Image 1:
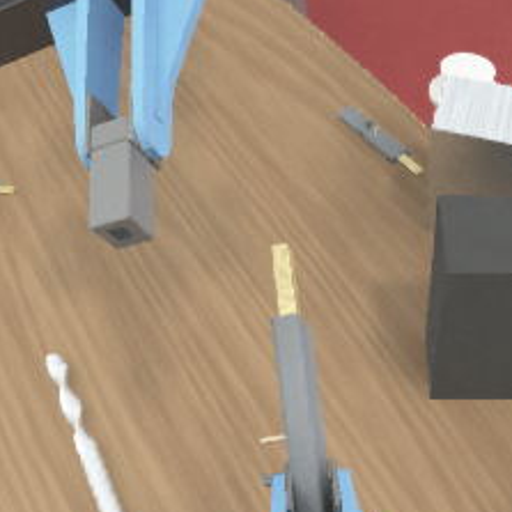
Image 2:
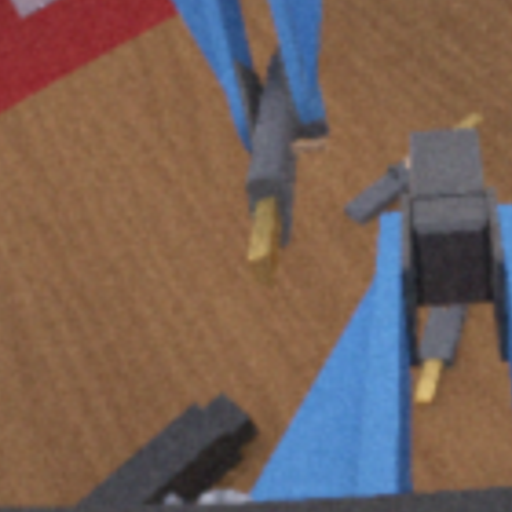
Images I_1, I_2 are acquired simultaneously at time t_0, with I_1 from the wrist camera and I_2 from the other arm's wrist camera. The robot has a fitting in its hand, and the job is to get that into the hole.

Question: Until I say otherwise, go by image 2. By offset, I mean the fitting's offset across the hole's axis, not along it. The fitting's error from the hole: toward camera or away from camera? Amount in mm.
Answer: Away from camera, 20 mm.
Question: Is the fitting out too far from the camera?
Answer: Yes
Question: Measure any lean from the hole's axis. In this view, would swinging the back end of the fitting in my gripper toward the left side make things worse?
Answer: Yes
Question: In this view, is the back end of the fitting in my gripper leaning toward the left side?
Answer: Yes
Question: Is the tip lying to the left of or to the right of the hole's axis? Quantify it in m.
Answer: Left, 0.023 m
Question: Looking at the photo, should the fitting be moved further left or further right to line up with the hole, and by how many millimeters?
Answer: Further right, 23 mm
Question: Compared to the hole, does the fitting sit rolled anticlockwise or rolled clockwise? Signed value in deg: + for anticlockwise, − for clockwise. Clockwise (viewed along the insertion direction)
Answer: -1.2
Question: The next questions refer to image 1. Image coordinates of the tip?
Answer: [281, 249]
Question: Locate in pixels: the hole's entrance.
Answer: [122, 234]
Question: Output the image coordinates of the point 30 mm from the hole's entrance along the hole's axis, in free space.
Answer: [125, 386]
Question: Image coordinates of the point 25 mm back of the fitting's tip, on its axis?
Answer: [297, 370]
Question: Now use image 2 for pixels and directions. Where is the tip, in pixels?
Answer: [261, 271]
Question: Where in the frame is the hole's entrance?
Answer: [446, 167]
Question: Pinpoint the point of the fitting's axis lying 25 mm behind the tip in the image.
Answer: [271, 185]
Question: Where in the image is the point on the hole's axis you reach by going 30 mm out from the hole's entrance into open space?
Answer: [439, 75]
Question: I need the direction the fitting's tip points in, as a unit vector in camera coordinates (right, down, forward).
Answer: [0.07, 0.51, -0.86]
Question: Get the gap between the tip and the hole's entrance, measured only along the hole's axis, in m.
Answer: 0.003 m
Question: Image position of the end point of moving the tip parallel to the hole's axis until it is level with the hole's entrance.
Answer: [259, 283]
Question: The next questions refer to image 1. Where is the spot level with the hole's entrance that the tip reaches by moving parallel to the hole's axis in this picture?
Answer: [280, 236]
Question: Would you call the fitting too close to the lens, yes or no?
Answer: No
